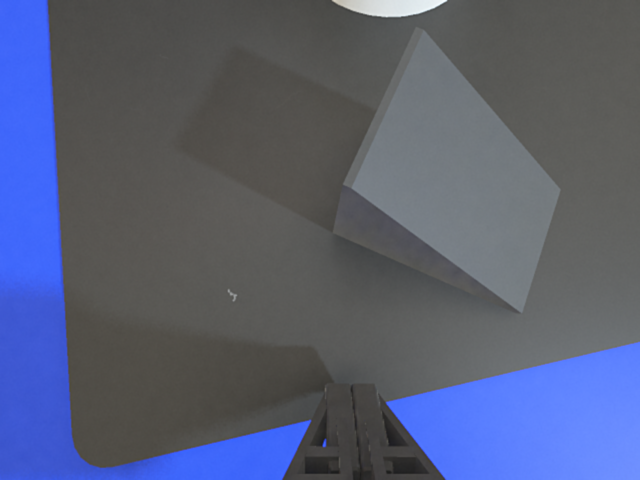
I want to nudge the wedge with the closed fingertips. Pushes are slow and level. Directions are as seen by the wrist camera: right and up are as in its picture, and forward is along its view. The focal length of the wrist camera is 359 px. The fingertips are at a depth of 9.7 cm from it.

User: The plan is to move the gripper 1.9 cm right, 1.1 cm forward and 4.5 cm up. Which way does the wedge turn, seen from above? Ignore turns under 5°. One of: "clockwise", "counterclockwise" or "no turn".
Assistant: no turn
